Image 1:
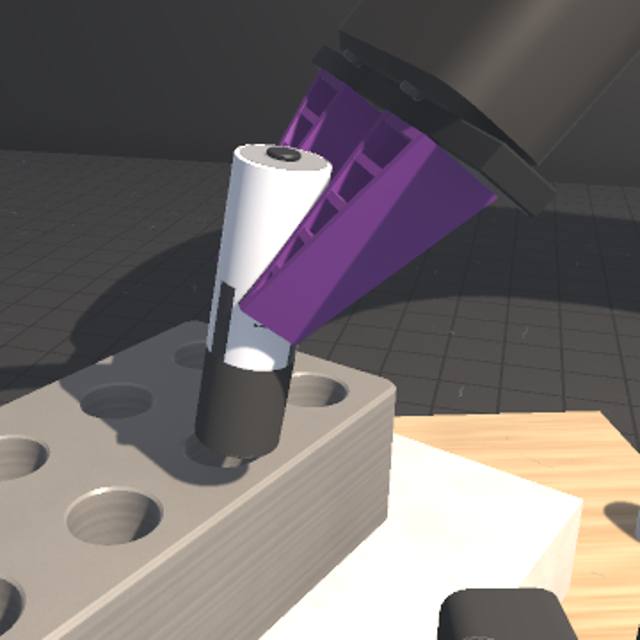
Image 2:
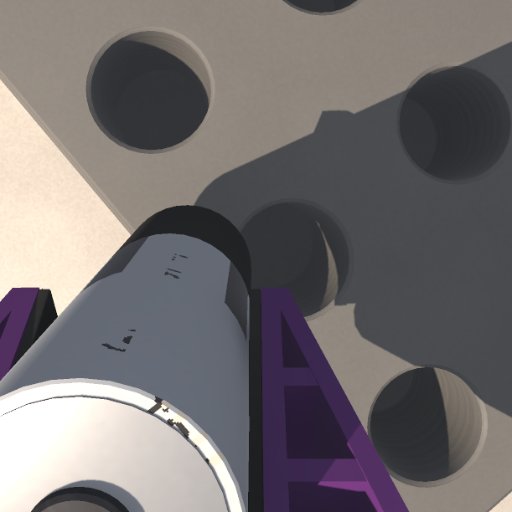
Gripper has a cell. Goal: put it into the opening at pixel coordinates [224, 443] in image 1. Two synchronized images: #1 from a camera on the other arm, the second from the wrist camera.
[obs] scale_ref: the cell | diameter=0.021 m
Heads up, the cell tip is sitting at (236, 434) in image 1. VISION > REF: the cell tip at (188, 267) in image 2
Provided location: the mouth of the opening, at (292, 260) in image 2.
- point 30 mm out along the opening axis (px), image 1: (222, 342)
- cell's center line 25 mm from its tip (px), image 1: (251, 344)
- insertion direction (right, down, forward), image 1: [0.02, 0.93, 0.36]
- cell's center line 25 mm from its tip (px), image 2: (169, 314)
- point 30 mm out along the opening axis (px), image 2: (321, 282)
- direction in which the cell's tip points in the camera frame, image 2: [0.00, -0.14, 0.99]
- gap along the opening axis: 14 mm
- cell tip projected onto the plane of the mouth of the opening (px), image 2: (189, 258)
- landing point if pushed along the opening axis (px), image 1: (236, 482)

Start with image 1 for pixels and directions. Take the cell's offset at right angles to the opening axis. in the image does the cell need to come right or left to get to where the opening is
left

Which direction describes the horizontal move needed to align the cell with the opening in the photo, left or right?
Left

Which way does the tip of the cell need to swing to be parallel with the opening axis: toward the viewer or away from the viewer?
toward

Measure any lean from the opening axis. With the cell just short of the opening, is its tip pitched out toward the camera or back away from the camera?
Back away from the camera

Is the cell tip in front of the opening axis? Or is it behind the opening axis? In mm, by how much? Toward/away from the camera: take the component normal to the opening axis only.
in front, 19 mm

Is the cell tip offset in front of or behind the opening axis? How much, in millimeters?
in front, 19 mm

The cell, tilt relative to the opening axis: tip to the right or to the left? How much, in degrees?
left, 8 degrees

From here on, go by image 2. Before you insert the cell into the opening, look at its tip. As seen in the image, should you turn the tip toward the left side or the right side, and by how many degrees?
The left side, 5 degrees

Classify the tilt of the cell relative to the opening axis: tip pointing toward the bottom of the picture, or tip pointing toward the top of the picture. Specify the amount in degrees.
up, 8 degrees
